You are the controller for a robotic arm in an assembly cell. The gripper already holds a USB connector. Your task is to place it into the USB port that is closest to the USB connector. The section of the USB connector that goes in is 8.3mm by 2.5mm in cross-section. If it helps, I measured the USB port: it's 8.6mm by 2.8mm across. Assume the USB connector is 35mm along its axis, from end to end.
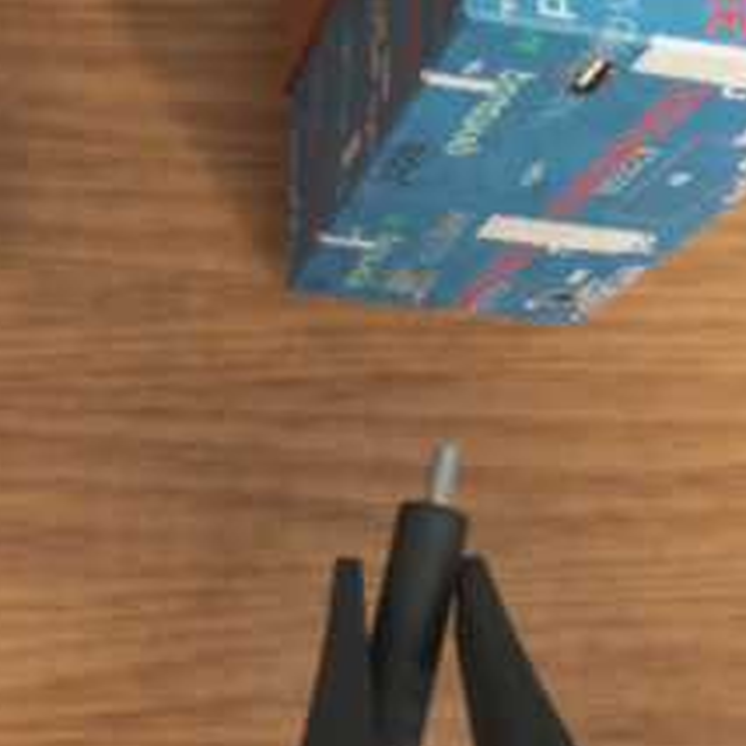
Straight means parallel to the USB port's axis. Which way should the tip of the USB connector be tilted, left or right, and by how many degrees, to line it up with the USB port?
Left, 9 degrees
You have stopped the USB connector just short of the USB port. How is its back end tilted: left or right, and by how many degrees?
Left, 9°
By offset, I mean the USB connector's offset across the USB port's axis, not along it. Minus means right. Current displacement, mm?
14.3 mm
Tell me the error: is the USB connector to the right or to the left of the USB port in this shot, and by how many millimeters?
To the left, 14.3 millimeters
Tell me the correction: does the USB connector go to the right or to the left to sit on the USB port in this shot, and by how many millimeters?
To the right, 14.3 millimeters
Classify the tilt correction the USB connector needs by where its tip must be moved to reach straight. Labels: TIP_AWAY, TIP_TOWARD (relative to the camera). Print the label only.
TIP_TOWARD
